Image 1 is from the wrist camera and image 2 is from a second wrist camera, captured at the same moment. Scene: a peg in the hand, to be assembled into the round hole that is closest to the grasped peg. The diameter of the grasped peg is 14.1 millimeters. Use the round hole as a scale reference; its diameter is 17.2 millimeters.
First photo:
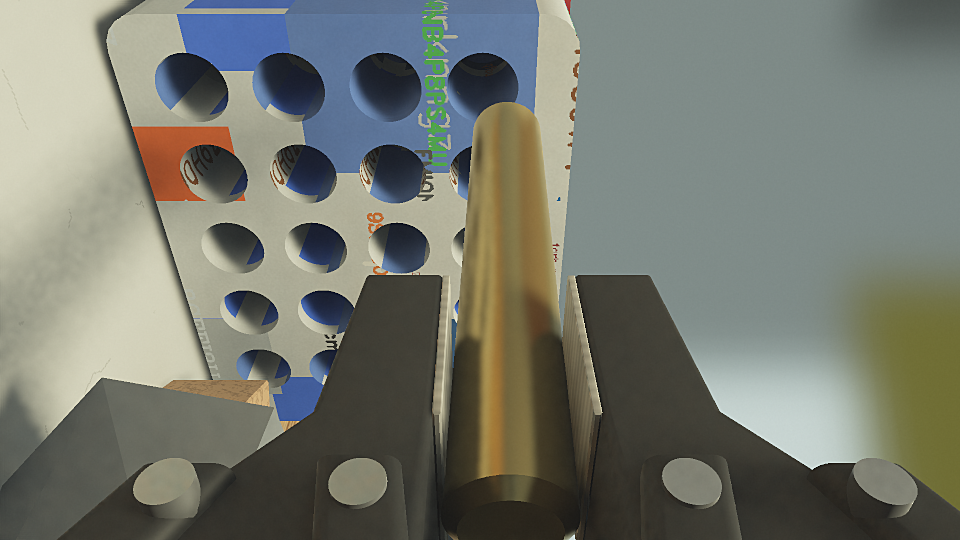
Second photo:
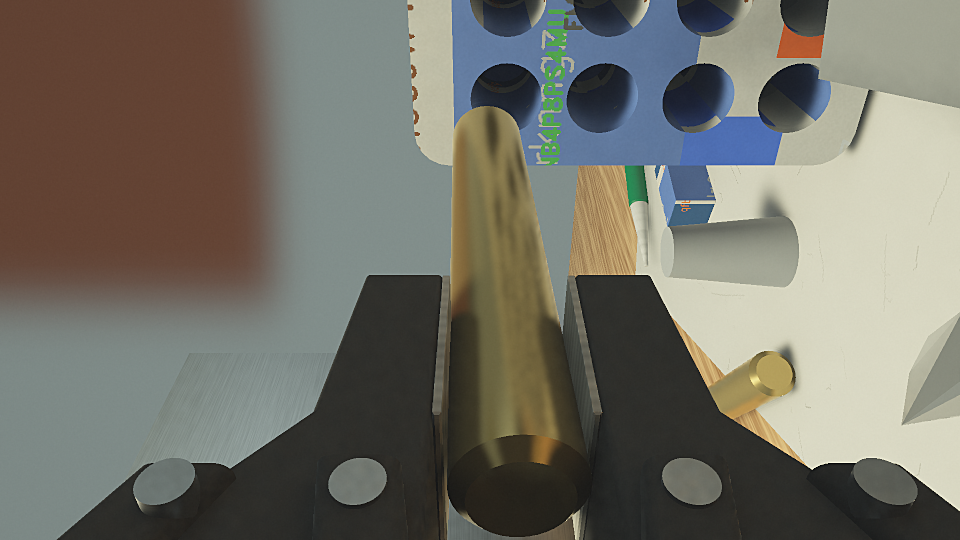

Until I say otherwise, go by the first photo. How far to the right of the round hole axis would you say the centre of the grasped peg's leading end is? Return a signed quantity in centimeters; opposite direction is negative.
+0.50

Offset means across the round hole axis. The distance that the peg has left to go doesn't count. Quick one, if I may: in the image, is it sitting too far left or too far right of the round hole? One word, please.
right
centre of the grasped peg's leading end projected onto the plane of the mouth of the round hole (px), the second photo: (485, 99)
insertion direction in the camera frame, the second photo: [0.00, -0.53, 0.85]
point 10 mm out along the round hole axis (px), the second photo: (507, 113)
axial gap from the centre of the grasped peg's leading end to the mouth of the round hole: 2.40 cm
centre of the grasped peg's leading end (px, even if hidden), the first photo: (506, 130)
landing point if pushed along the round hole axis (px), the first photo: (503, 88)
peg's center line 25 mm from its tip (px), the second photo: (491, 186)

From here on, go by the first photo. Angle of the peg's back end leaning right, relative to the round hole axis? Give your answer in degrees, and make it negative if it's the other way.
-2
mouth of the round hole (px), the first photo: (482, 88)
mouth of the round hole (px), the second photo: (506, 99)
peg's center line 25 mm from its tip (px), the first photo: (507, 188)
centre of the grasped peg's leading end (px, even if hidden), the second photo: (486, 135)
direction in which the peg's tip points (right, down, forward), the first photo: [0.03, -0.59, 0.81]

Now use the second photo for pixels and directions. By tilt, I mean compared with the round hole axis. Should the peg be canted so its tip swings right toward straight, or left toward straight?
Right

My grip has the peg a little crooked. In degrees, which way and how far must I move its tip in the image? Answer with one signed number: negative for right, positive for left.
-2°
